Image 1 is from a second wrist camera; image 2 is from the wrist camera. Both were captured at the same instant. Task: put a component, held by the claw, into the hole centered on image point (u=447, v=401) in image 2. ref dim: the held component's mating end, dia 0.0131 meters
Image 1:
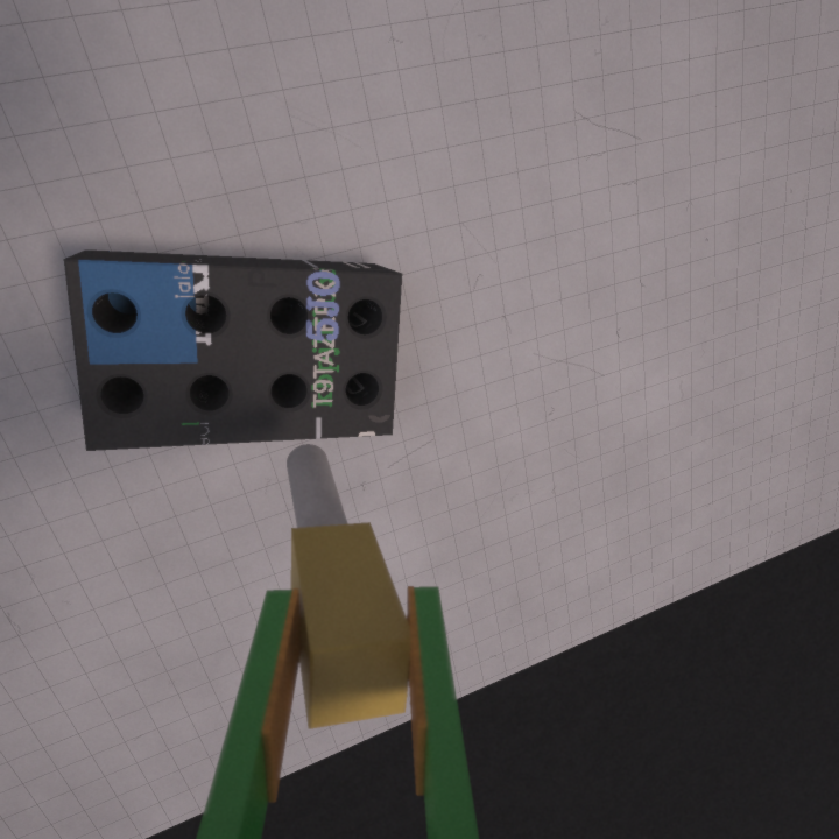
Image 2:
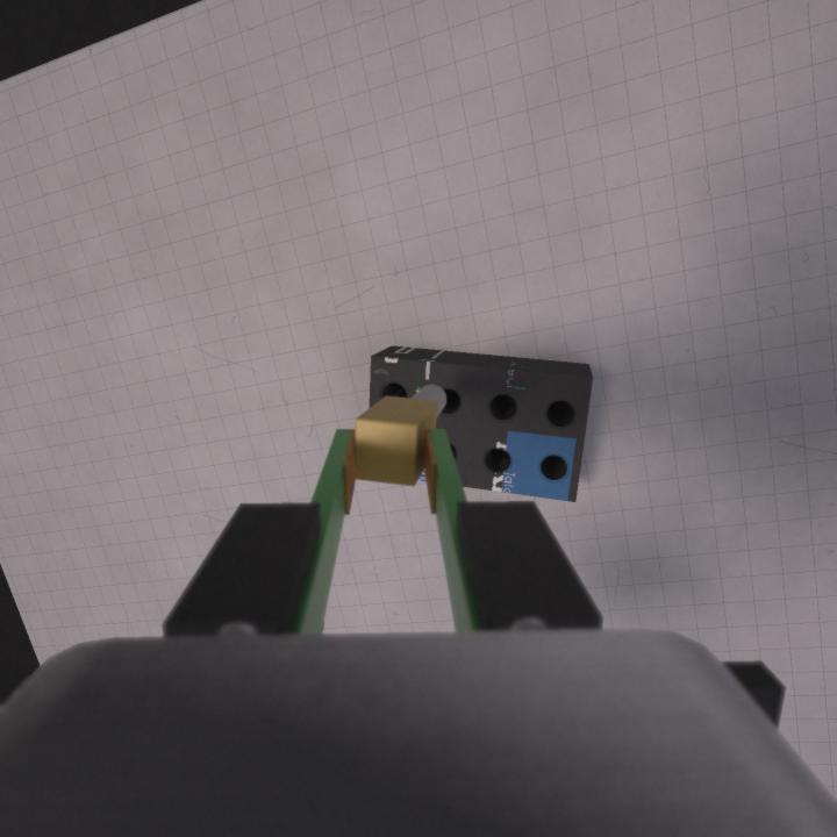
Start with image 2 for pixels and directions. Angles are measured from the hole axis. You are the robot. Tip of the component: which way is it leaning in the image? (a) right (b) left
b

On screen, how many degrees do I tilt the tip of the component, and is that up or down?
3°, up

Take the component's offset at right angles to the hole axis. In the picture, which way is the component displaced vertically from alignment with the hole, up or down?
Up

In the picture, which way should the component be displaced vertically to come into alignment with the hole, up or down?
Down
